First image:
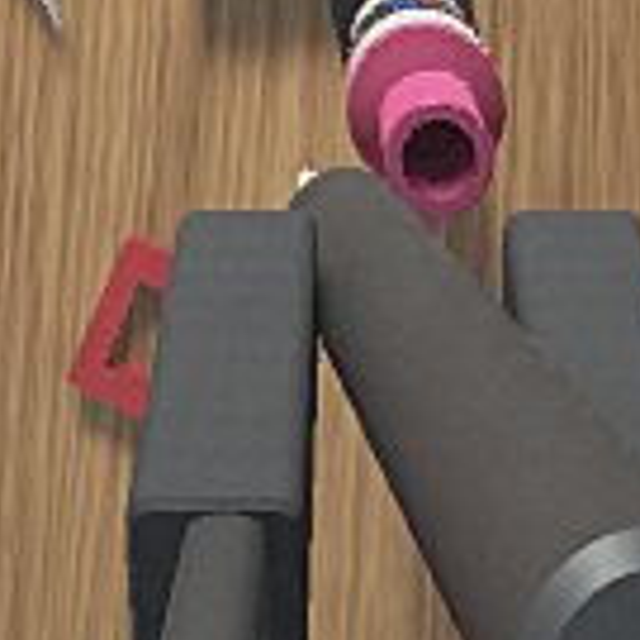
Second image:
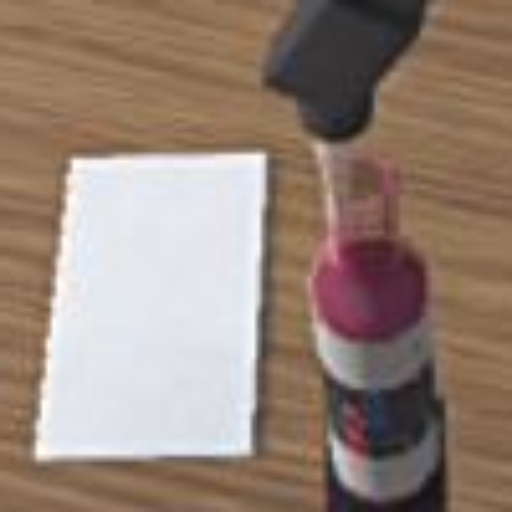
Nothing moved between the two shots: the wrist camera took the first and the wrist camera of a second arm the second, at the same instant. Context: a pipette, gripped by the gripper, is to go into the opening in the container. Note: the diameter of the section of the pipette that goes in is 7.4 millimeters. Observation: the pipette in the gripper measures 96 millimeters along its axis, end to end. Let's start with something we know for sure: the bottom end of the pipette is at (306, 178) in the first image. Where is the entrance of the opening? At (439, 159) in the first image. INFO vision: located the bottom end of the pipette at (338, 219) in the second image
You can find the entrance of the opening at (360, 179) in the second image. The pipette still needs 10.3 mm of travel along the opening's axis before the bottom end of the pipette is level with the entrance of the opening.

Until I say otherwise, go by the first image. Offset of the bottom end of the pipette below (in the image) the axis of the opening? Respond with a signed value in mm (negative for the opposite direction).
-0.1
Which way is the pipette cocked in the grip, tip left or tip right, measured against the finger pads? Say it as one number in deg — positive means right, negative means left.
-10
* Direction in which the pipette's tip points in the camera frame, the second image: [-0.02, 0.78, 0.63]
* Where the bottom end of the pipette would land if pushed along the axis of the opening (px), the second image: (341, 252)
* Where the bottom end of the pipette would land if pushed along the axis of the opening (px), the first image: (310, 158)
